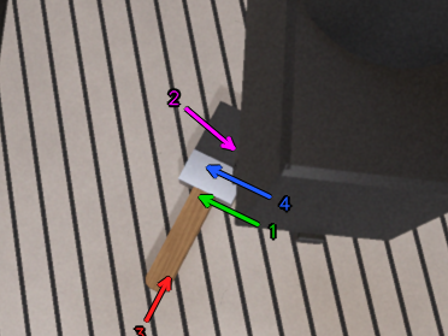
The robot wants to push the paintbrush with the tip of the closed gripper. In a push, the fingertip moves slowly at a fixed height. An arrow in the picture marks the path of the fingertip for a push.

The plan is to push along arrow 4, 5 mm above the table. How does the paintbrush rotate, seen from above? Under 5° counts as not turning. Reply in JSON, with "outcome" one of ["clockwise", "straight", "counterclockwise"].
{"outcome": "counterclockwise"}

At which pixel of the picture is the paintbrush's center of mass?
(208, 185)

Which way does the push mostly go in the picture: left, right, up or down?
left

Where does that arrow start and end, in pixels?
From (269, 196) to (208, 167)
